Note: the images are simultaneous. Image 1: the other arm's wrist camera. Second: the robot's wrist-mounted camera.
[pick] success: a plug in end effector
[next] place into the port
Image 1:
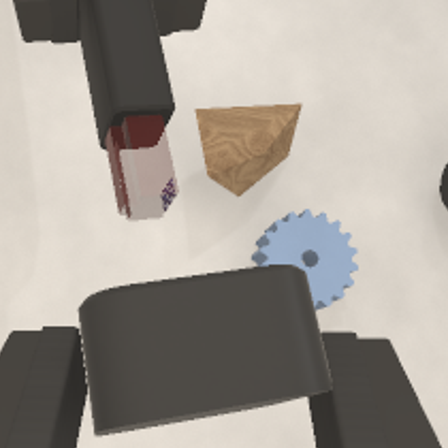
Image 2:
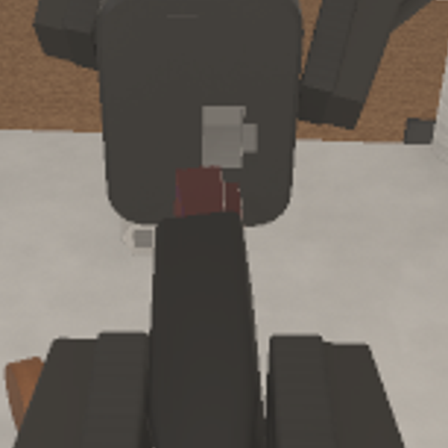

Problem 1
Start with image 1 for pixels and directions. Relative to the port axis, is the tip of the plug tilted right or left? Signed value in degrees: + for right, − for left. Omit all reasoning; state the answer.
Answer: +1.5
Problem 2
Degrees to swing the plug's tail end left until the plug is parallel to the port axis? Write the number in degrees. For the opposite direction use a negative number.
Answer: -1.5
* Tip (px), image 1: (152, 208)
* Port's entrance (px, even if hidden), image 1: (153, 315)
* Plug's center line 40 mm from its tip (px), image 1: (112, 12)
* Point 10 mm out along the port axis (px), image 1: (144, 258)
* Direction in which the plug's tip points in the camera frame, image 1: [0.20, 0.95, -0.23]
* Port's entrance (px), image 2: (222, 137)
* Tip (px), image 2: (203, 199)
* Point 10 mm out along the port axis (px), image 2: (222, 169)
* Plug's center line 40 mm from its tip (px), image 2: (208, 396)
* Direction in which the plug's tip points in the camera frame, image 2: [0.01, -0.58, 0.81]
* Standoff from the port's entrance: 18.8 mm
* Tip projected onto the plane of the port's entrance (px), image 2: (205, 136)
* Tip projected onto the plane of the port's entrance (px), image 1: (170, 312)
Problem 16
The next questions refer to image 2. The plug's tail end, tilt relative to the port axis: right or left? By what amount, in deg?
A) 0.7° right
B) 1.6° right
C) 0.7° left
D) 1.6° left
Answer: B
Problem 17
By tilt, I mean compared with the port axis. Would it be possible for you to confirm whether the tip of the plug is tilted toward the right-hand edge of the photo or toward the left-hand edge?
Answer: It is tilted toward the left-hand edge.
